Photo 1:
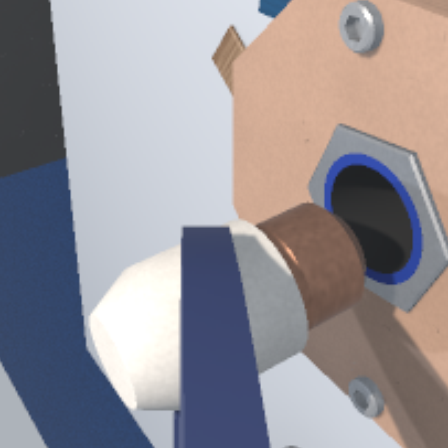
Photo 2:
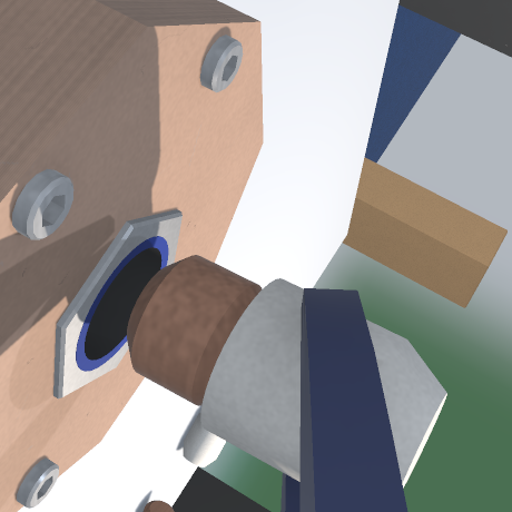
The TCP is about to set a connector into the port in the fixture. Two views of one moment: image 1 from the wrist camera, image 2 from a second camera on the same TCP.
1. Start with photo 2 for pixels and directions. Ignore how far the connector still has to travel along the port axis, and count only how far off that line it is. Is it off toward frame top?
Yes
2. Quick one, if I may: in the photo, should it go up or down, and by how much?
Down, 1.7 mm
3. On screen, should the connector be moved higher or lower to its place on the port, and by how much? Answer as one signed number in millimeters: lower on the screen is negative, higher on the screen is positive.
-1.7 mm
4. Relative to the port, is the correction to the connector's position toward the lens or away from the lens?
Away from the lens
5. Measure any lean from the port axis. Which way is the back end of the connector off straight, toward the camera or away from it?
Toward the camera, by 4°.
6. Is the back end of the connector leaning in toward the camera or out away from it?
toward
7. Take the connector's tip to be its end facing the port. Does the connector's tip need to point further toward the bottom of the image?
No
